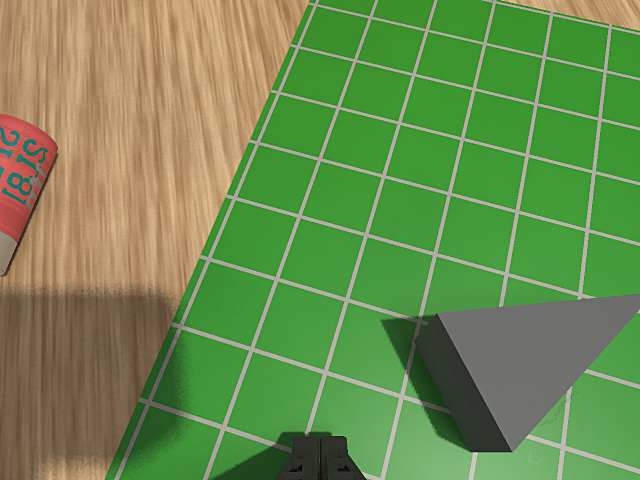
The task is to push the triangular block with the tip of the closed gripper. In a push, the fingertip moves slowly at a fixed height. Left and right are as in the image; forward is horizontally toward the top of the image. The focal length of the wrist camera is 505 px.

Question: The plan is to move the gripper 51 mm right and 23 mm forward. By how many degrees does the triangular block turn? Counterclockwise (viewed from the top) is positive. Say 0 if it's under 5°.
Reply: 0

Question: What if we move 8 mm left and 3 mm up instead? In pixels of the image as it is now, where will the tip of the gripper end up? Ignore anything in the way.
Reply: (289, 453)

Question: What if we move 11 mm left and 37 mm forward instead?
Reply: (284, 327)
